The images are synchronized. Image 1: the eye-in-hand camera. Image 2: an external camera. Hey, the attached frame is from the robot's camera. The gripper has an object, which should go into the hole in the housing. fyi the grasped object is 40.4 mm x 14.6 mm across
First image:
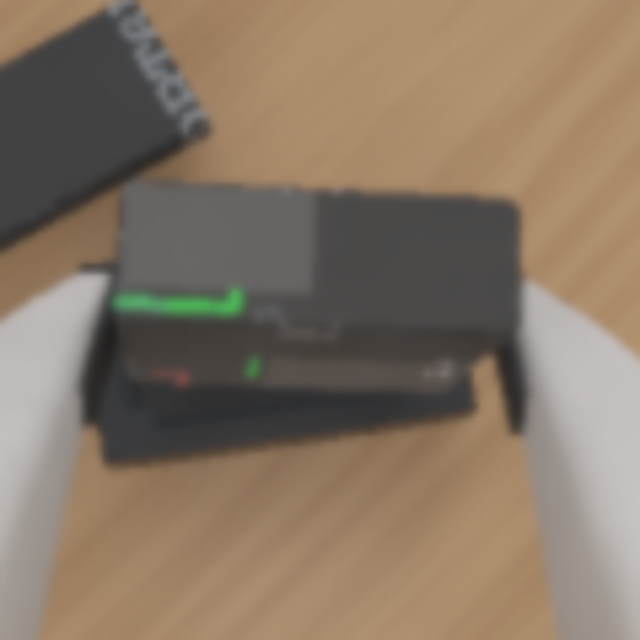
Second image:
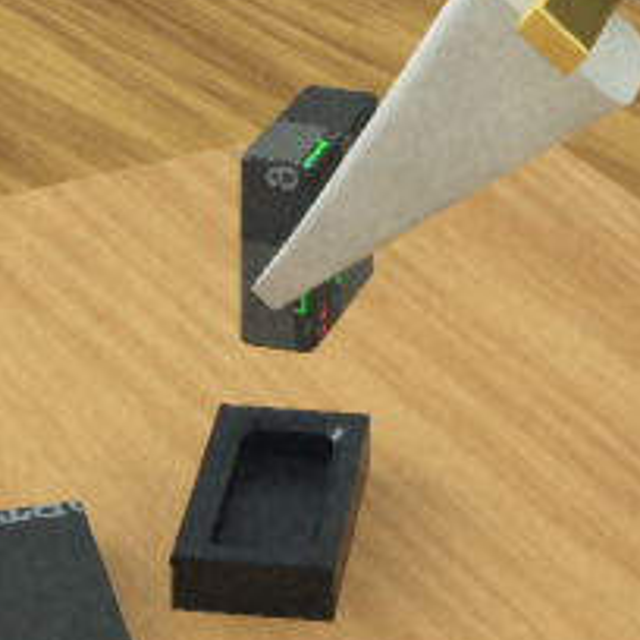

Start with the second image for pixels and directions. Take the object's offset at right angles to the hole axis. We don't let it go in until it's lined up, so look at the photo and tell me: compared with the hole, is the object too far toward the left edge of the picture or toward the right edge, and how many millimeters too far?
Toward the right edge, 6 mm
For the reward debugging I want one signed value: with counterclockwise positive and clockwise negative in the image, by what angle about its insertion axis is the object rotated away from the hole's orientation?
-10°
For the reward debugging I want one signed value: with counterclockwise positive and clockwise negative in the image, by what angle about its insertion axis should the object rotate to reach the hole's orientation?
10°
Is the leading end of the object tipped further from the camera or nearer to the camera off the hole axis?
nearer
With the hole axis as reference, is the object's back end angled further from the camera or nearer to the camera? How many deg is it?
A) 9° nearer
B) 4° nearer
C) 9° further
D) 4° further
D
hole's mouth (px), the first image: [275, 337]
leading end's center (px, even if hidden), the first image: [292, 329]
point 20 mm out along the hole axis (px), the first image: [274, 310]
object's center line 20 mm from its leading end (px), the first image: [307, 294]
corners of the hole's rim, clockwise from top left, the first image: [121, 297], [412, 255], [432, 376], [136, 419]
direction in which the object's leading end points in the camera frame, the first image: [-0.09, 0.30, 0.95]
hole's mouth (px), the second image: [274, 481]
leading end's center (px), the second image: [308, 307]
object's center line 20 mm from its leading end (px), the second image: [309, 207]
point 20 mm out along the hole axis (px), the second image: [273, 390]
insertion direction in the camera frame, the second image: [-0.01, 0.86, 0.51]
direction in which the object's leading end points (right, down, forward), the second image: [-0.03, 0.90, 0.44]
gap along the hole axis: 37 mm
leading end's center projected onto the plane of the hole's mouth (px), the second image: [307, 479]
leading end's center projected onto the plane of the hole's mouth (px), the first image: [291, 377]
